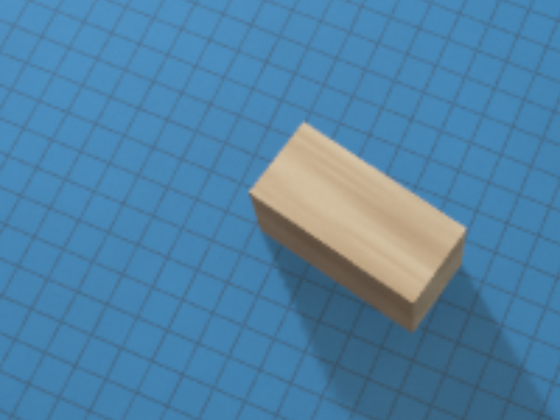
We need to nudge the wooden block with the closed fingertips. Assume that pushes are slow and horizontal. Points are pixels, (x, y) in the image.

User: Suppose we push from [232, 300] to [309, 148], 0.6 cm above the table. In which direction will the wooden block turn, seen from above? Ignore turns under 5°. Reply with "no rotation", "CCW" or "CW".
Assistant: CW
